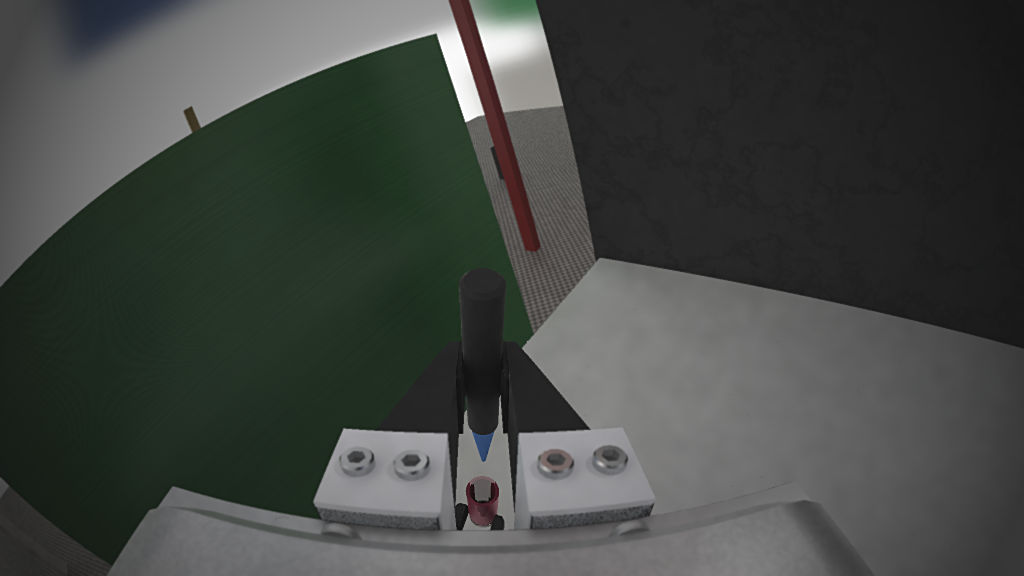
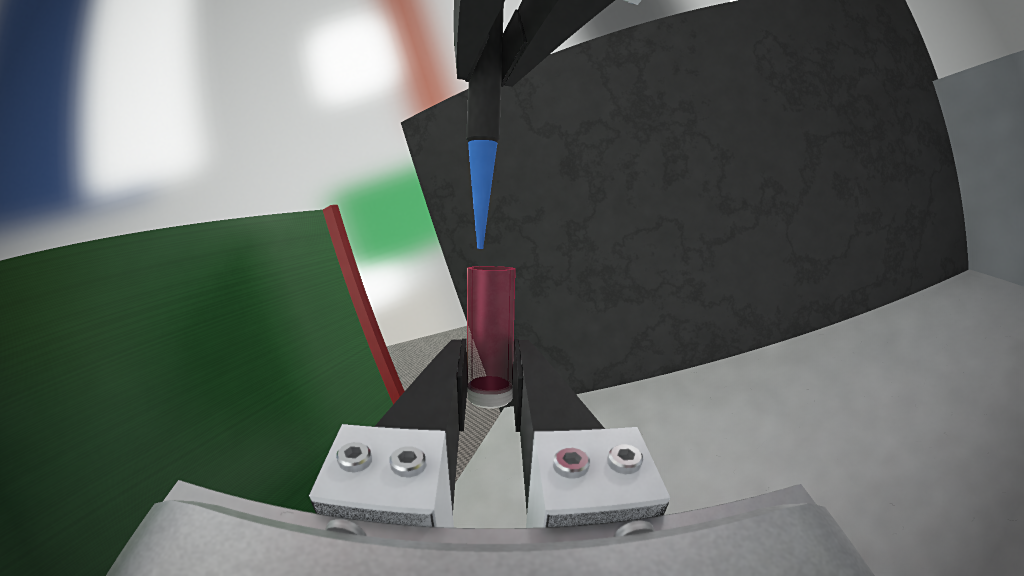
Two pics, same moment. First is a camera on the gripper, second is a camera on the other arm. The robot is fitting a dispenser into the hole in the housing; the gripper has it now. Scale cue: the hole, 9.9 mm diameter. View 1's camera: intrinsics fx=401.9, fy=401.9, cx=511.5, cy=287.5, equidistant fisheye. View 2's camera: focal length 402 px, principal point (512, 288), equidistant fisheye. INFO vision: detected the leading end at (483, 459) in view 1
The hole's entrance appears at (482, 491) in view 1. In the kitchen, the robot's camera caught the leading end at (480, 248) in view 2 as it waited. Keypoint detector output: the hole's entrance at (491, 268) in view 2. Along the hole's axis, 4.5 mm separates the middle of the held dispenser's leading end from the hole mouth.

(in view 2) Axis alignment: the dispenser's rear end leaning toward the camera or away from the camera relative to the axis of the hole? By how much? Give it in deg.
0°

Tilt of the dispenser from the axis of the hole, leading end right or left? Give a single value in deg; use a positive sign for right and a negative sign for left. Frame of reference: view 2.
0

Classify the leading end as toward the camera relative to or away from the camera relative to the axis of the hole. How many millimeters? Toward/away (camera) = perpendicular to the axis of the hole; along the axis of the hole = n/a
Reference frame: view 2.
10.7 mm away

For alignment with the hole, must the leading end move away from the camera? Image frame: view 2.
no

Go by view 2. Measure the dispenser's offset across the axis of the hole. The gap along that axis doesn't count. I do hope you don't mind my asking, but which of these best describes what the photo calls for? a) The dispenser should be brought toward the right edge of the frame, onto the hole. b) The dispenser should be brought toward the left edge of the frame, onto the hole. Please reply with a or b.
a

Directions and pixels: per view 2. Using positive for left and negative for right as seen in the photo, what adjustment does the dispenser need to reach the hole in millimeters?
-3.0 mm
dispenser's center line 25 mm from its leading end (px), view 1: (483, 430)
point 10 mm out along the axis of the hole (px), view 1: (482, 482)
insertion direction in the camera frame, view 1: [-0.05, 0.73, 0.68]
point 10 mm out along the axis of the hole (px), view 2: (492, 228)
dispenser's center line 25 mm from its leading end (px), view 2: (482, 160)
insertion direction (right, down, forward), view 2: [-0.02, 0.99, 0.14]
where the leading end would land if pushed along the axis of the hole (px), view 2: (480, 264)
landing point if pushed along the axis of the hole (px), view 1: (483, 464)
